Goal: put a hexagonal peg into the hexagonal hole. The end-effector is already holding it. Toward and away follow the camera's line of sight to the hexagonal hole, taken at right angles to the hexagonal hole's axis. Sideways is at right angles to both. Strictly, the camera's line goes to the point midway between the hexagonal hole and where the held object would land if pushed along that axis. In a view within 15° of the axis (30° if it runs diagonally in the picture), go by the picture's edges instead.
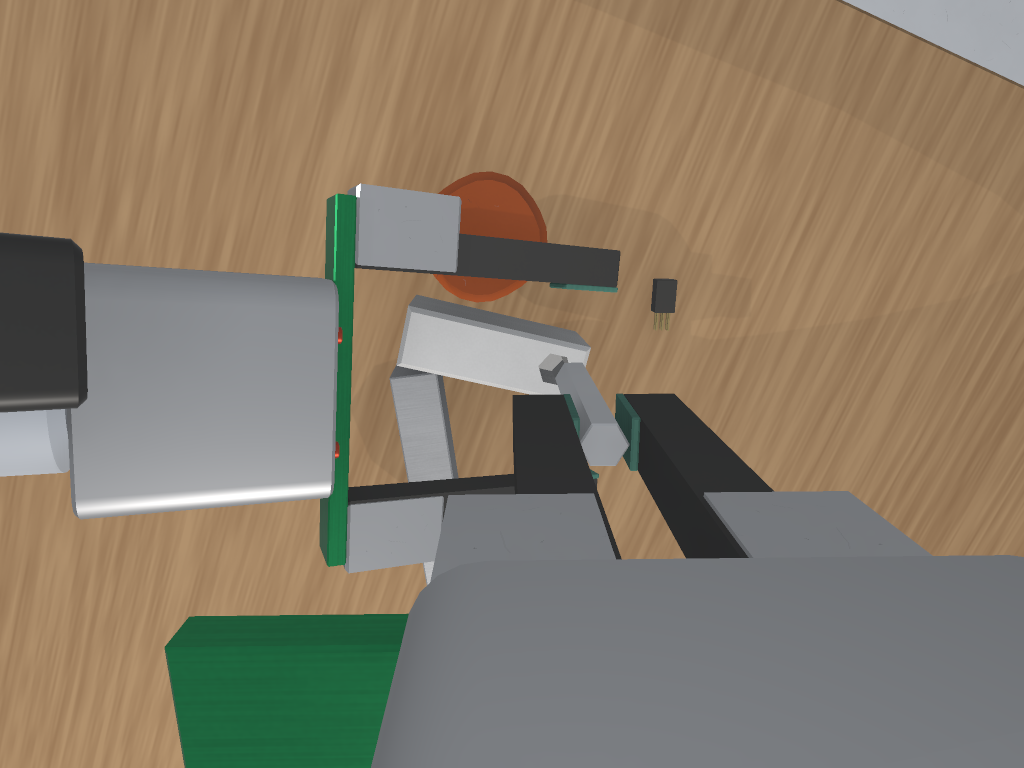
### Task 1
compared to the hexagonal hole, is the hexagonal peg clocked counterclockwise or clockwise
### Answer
counterclockwise
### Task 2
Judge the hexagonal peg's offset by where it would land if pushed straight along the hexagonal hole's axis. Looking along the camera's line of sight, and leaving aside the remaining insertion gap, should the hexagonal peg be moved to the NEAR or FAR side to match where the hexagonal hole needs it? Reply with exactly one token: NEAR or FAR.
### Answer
FAR
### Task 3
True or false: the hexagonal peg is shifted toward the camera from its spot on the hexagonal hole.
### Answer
True
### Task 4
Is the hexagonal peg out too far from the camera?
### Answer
No
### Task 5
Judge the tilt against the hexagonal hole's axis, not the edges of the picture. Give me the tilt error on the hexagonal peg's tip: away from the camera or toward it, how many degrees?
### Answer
Away from the camera, 2°
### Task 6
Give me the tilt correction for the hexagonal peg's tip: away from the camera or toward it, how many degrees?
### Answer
Toward the camera, 2°
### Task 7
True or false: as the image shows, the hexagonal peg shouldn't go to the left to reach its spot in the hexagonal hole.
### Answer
False
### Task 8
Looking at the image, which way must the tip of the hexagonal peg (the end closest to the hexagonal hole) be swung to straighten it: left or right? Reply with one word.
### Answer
left
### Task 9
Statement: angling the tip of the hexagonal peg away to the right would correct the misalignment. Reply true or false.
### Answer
false
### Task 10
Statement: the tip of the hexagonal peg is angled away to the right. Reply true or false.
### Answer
true
